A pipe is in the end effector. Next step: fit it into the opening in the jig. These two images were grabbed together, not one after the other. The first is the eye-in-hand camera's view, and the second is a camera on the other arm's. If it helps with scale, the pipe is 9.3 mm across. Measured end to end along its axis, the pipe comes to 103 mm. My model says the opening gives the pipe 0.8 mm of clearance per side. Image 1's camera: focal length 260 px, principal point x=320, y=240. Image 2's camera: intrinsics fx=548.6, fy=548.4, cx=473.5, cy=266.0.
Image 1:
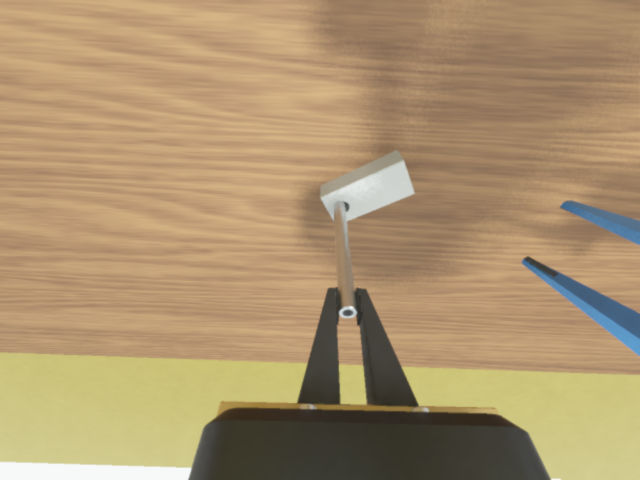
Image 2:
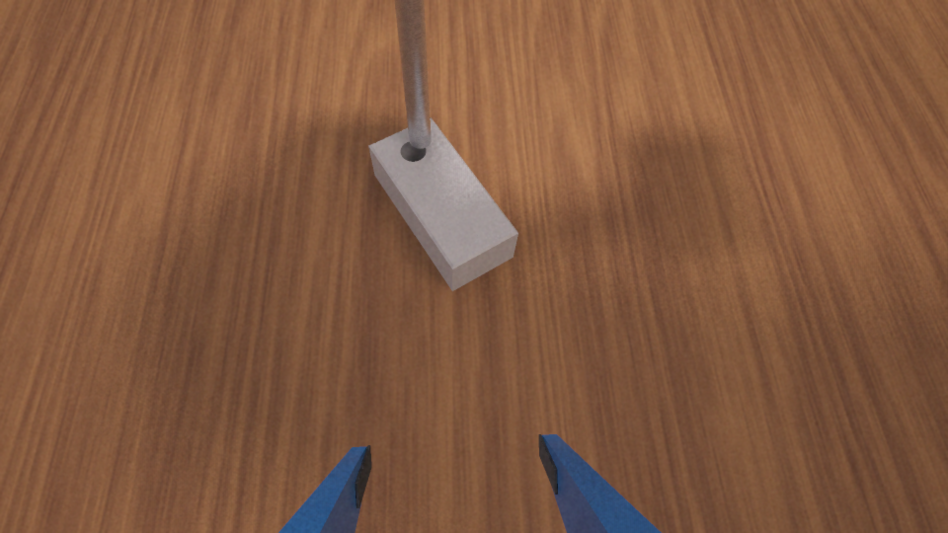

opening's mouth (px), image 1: x=343, y=207
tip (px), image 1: x=339, y=205
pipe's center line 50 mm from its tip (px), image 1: x=342, y=245
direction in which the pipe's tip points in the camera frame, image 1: [0.02, -0.62, 0.79]
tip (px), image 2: x=420, y=139
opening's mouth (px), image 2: x=413, y=151
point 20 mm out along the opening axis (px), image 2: x=410, y=119
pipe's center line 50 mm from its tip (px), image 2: x=412, y=45
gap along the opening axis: 3.0 mm
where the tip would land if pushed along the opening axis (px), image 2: x=420, y=144
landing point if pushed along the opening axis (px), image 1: x=339, y=204
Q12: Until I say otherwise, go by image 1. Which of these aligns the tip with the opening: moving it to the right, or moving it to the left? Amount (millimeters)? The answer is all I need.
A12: right, 2.9 mm
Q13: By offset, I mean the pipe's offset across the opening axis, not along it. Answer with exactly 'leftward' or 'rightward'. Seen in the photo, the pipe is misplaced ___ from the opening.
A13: leftward
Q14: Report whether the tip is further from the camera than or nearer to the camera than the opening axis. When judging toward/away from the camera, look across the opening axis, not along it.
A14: nearer
